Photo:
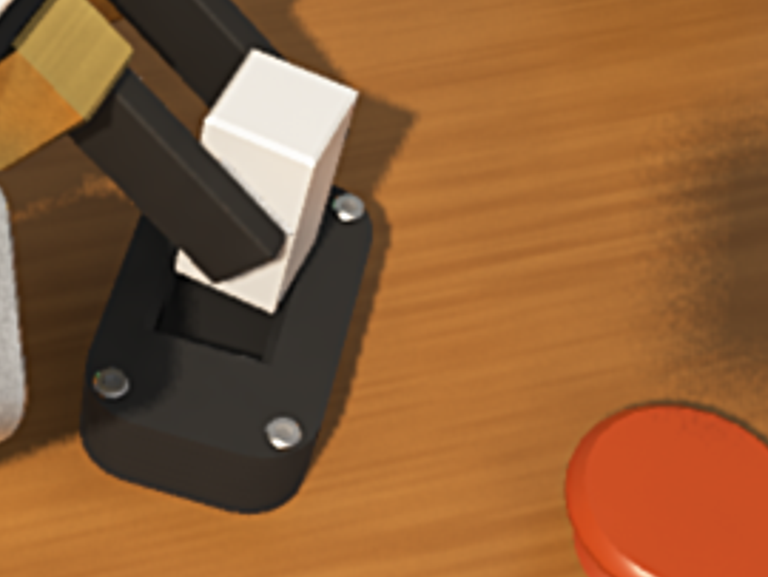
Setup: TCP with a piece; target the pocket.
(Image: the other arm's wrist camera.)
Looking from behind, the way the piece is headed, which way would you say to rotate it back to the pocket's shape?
Counterclockwise.

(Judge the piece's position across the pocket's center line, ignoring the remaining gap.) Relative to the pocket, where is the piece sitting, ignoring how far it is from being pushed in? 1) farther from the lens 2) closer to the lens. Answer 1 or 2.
1

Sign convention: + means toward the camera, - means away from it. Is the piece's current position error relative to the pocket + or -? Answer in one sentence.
The error is -.

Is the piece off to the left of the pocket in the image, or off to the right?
It's off to the right.
